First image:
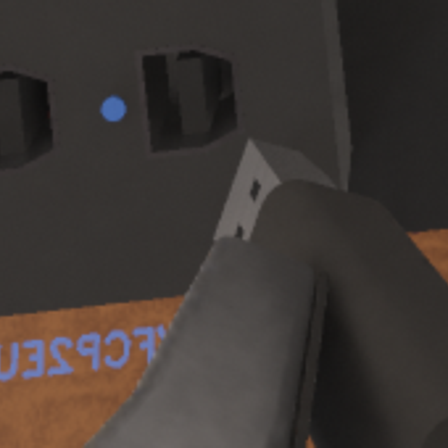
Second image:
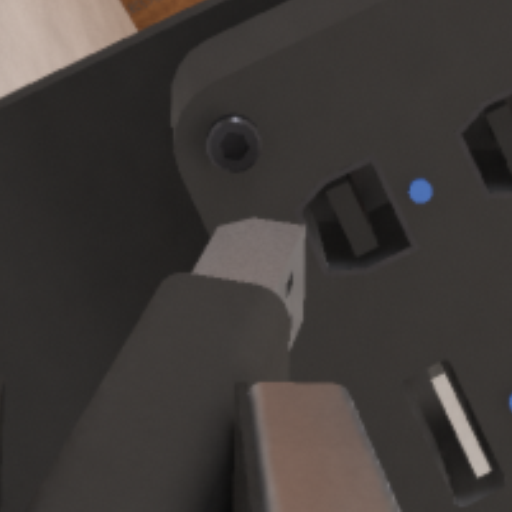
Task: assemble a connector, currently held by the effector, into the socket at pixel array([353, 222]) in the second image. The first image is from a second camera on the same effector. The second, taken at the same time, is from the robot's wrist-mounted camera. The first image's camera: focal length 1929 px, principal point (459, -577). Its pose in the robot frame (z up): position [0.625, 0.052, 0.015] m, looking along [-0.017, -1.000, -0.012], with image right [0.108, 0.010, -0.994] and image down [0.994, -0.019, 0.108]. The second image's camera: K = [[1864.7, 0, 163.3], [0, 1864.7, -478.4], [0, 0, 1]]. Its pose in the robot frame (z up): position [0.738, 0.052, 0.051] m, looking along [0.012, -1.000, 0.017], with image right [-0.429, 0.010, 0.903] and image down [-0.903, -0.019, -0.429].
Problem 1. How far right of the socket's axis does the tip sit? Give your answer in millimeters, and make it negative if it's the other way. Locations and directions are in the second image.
-8.4
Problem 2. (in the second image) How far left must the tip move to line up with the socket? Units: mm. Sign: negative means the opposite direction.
-8.4
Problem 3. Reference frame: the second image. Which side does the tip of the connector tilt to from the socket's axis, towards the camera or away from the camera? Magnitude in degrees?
2.5° towards
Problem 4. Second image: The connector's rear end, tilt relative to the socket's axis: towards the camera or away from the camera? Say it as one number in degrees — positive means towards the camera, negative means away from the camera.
-2.5
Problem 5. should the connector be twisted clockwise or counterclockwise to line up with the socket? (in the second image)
counterclockwise
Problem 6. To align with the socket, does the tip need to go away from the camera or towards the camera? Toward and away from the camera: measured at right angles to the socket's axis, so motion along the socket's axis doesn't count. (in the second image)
away
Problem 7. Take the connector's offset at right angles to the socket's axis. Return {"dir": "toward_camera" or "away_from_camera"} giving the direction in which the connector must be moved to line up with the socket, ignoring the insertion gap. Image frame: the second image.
{"dir": "away_from_camera"}
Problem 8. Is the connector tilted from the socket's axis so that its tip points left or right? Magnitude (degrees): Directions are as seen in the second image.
18.6° right
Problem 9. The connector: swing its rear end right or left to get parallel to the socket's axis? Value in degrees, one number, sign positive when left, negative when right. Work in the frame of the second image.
-18.6
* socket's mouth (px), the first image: (190, 99)
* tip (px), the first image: (272, 198)
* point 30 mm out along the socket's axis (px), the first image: (135, 241)
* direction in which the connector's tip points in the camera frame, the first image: [-0.33, 0.03, 0.94]
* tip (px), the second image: (261, 264)
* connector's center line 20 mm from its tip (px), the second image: (194, 396)
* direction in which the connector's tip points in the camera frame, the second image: [0.29, -0.10, 0.95]
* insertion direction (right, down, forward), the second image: [-0.01, 0.02, 1.00]
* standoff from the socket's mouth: 12.2 mm
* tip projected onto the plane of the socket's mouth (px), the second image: (252, 212)
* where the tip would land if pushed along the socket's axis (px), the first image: (285, 143)
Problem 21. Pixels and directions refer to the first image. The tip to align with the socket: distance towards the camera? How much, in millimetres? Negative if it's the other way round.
1.3
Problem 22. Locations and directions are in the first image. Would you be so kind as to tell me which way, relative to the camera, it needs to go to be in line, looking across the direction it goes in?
Toward the camera
